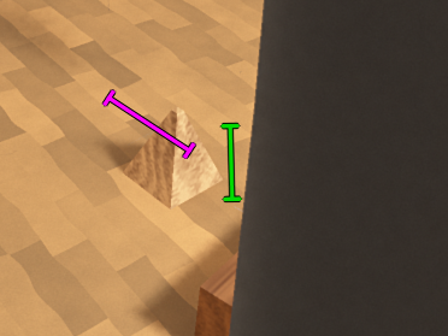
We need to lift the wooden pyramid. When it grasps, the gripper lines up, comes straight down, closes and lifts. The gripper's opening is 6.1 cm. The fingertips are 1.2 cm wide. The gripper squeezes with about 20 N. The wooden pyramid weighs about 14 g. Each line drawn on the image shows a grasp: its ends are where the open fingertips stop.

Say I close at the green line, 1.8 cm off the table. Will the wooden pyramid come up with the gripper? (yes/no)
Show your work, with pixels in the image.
Open fingertips: (232, 199) and (230, 125)
Way in: clear.
Between the pads: nothing. They close 0.7 cm to the side of it.
Answer: no
